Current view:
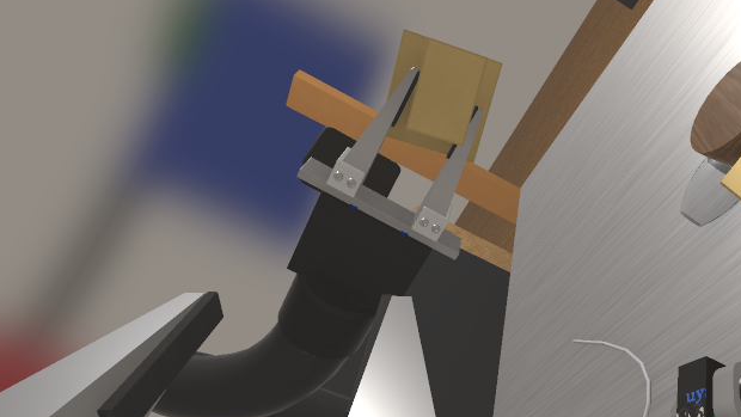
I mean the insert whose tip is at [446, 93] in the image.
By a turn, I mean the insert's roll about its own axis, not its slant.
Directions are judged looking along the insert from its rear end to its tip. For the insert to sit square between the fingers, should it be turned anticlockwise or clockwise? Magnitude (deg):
Anticlockwise, 13.2 degrees
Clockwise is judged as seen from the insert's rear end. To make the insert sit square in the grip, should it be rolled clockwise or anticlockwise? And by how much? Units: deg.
Anticlockwise, 13.2 degrees
